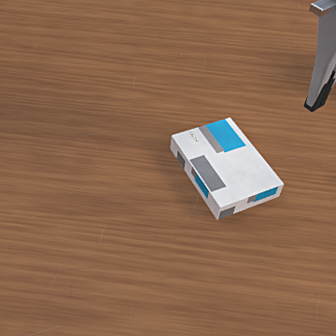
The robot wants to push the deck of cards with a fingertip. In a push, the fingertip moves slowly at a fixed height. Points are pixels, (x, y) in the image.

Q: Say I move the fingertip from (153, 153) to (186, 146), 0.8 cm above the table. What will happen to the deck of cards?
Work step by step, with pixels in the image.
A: In the image, it goes mostly right.
The center of mass is at (224, 165).
The push's line passes above the center of mass.
Pushing right, above the center of mass, turns it clockwise.
Answer: It slides, and turns clockwise by about 20° (seen from above).
